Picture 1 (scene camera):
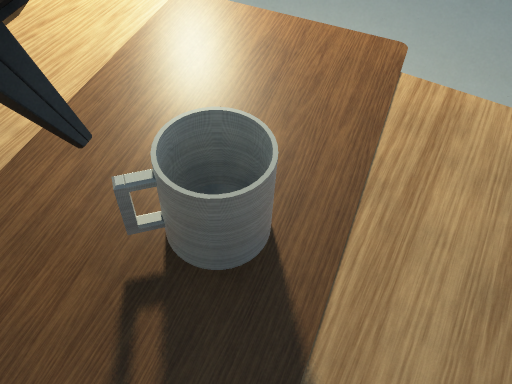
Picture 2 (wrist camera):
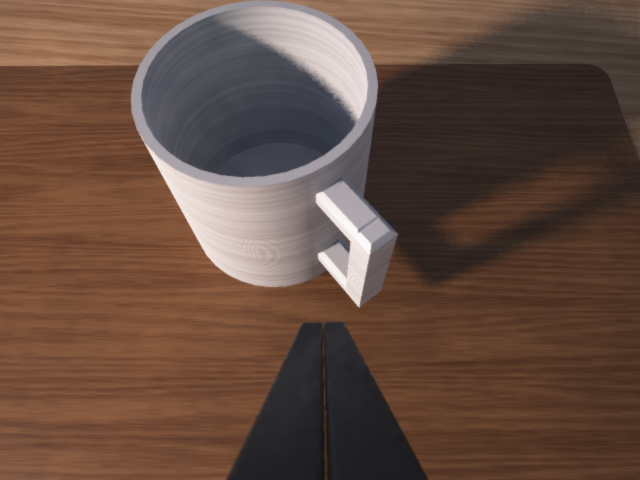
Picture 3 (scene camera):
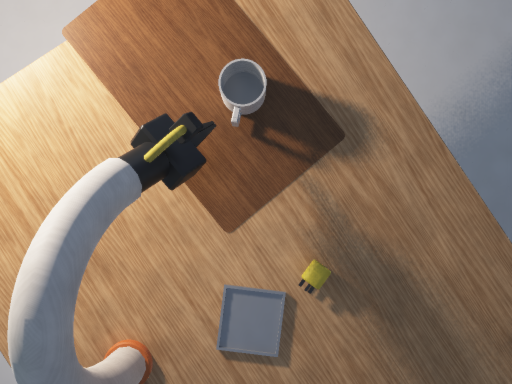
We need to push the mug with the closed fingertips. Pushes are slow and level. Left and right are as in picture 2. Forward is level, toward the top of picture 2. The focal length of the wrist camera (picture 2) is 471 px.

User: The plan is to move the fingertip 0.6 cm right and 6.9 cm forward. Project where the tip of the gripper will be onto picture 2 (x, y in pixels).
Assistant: (338, 130)

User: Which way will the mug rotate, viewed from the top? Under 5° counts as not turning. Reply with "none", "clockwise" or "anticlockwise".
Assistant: anticlockwise

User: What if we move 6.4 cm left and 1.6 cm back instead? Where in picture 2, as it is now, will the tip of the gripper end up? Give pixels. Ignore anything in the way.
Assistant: (80, 389)

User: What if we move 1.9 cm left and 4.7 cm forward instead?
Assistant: (262, 185)
